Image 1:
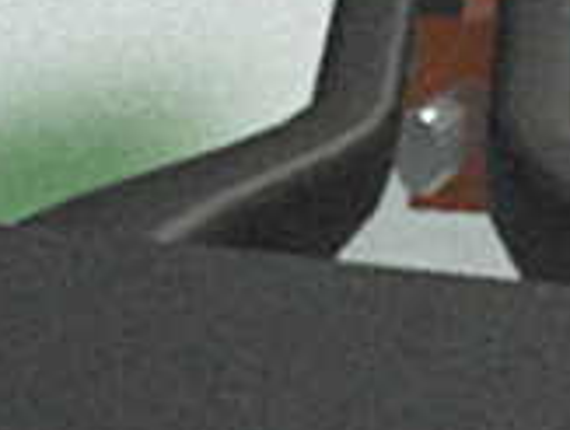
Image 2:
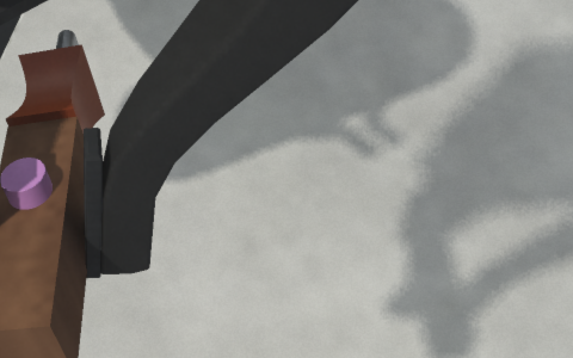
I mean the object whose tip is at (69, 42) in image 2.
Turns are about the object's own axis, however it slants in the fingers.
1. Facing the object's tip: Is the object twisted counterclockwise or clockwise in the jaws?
Clockwise
